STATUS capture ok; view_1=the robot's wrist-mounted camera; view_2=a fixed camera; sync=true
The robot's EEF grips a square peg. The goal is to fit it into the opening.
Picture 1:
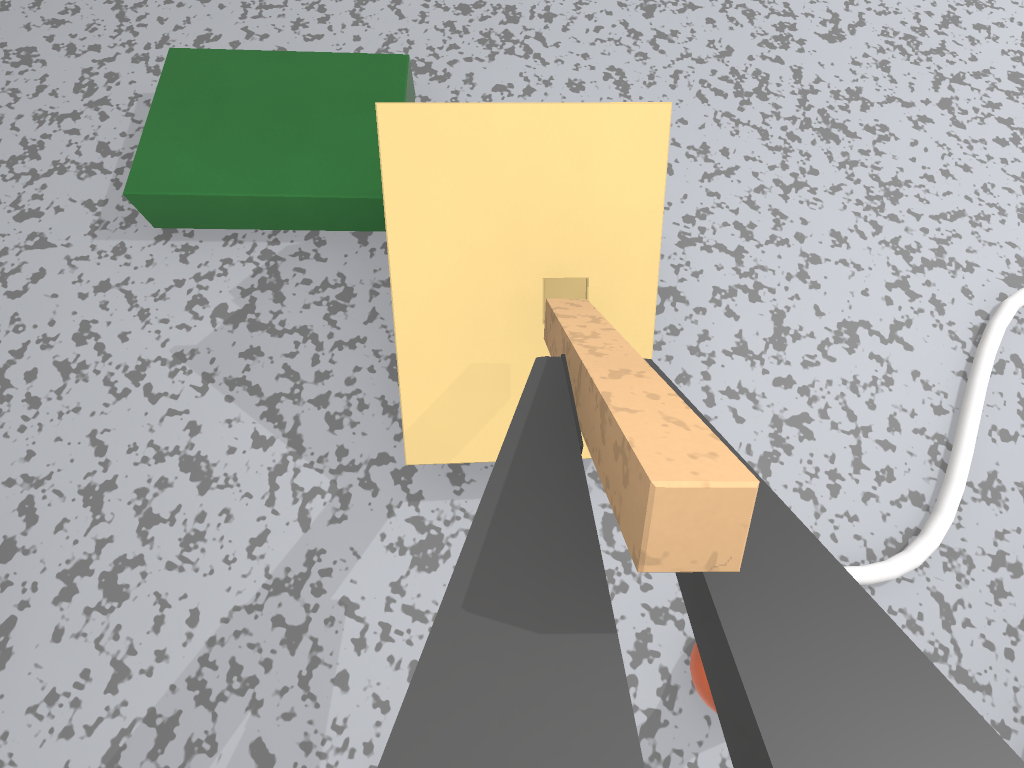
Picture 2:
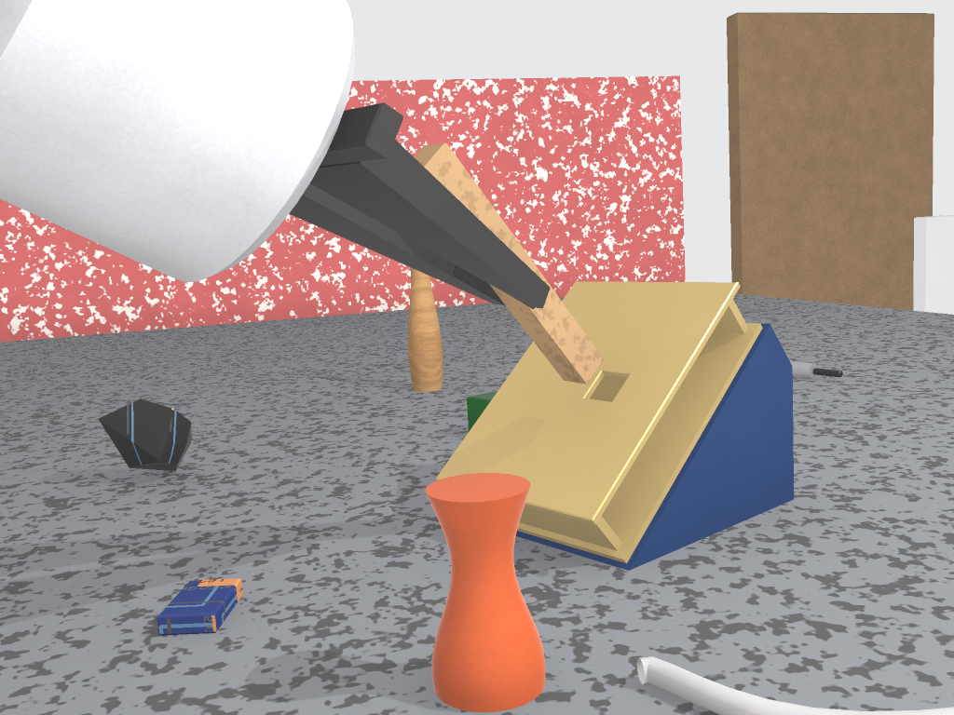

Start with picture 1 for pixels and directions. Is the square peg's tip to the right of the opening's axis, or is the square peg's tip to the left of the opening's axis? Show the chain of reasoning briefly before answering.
Tip at [564, 318], opening at [565, 301]
Gap along the axis ≈ 9.9 mm
Pushed straight in, it lands at [559, 311]
Its miss has a component of 5.7 px left
Scale that way ≈ 3.73 px/mm
Offset = 5.7 / 3.73 = 1.5 mm
Final answer: left
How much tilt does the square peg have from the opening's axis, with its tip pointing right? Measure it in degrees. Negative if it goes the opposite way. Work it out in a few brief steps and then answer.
Tip at [564, 318]
50 mm back along its center line: [609, 390]
If it were straight, that would be at [613, 382]
The difference has a component of 2.6 px left
At about 6.19 px/mm, that's 2.6 / 6.19 = 0.4 mm
Its tail end leans asin(0.4 / 50) = 0° that way
Final answer: 0
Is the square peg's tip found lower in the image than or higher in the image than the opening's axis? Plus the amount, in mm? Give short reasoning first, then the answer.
Tip at [564, 318], opening at [565, 301]
Gap along the axis ≈ 9.9 mm
Pushed straight in, it lands at [559, 311]
Its miss has a component of 10.1 px toward the bottom of the picture
Scale that way ≈ 3.74 px/mm
Offset = 10.1 / 3.74 = 2.7 mm
Final answer: lower, 2.7 mm
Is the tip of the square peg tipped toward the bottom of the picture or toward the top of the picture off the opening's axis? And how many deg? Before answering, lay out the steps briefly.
Tip at [564, 318]
50 mm back along its center line: [609, 390]
If it were straight, that would be at [613, 382]
The difference has a component of 7.4 px toward the bottom of the picture
At about 5.93 px/mm, that's 7.4 / 5.93 = 1.2 mm
Its tail end leans asin(1.2 / 50) = 1° that way, so its tip points toward the top of the picture
Final answer: up, 1°
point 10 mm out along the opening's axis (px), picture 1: [571, 308]
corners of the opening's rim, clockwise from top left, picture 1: [543, 279], [587, 278], [586, 322], [543, 323]
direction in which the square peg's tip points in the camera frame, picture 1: [-0.05, -0.34, 0.94]
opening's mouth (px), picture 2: [606, 385]
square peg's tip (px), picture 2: [584, 370]
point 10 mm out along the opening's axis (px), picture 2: [592, 364]
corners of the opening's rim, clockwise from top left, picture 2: [601, 370], [629, 373], [611, 401], [584, 397]
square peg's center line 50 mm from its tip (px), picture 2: [498, 256]
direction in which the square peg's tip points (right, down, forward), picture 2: [0.55, 0.66, 0.52]
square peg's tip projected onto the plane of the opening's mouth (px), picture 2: [598, 391]
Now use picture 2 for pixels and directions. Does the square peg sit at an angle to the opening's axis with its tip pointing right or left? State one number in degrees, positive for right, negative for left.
1
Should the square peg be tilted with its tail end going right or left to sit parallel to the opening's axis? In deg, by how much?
right, 1°
